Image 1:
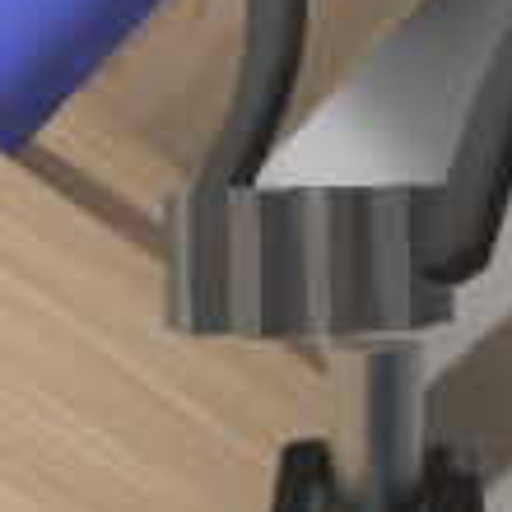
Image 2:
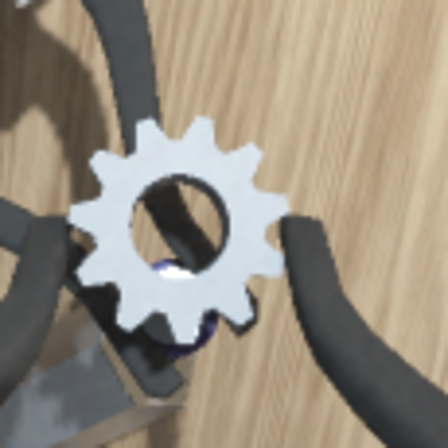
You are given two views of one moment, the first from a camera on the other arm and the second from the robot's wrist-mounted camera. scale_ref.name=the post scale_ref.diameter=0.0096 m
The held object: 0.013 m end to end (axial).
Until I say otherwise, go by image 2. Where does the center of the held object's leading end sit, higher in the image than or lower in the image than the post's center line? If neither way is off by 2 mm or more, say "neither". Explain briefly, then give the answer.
Leading end at (175, 230), post at (173, 306)
Gap along the axis ≈ 3.2 mm
Pushed straight on, it lands at (175, 232)
Its miss has a component of 74.0 px toward the top of the picture
Scale that way ≈ 7.7 px/mm
Offset = 74.0 / 7.7 = 9.6 mm
Answer: Higher
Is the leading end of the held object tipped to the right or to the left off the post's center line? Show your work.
Leading end at (175, 230)
10 mm back along its center line: (178, 226)
If it were straight, that would be at (175, 223)
The difference has a component of 3.5 px to the right
At about 8.03 px/mm, that's 3.5 / 8.03 = 0.4 mm
Its back end leans asin(0.4 / 10) = 2° that way, so its leading end points to the left
Answer: Left
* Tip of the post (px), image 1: (376, 344)
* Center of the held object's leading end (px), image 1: (310, 324)
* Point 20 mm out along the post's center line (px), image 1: (373, 145)
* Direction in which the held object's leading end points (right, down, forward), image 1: [0.03, 0.99, -0.10]
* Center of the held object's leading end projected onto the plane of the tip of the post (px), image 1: (310, 358)
